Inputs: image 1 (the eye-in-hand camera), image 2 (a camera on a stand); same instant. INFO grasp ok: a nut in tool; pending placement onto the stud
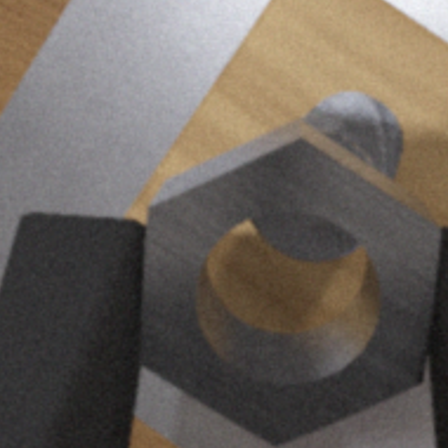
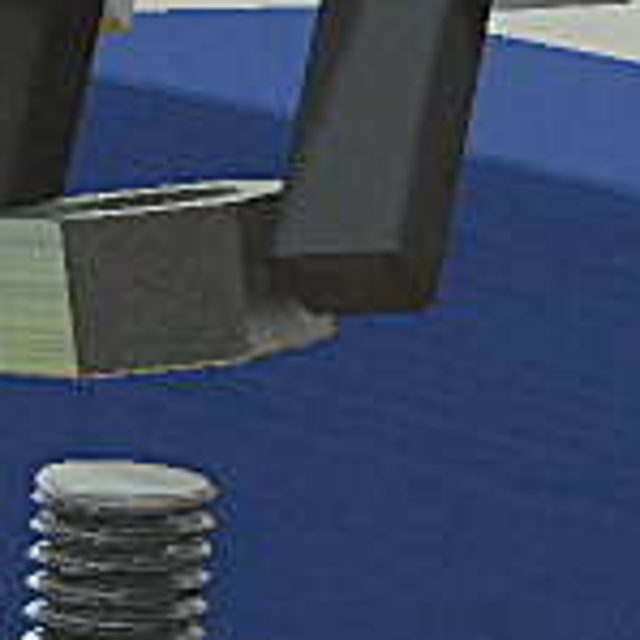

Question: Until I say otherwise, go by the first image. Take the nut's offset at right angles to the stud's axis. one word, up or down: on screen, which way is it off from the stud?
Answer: down
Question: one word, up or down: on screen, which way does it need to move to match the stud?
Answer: up
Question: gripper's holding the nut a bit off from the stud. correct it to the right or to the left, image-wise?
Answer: to the right
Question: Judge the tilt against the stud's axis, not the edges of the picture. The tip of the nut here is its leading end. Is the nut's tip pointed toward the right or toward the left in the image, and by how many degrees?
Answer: Toward the left, 11°
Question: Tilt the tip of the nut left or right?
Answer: Right
